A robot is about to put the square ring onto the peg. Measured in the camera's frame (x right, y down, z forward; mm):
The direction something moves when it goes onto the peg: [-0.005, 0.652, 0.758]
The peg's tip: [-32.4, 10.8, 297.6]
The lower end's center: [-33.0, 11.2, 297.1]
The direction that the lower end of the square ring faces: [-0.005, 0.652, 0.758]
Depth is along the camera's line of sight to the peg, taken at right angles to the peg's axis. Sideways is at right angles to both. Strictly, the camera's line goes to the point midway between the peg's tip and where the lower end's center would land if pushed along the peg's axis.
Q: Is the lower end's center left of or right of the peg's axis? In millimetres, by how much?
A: left, 1 mm
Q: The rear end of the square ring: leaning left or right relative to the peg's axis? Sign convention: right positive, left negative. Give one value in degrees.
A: 0
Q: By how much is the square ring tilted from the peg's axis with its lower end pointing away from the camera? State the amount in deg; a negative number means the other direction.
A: 0
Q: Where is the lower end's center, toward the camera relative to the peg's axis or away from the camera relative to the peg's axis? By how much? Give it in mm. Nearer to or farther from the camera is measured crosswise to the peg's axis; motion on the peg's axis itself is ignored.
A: toward, 1 mm
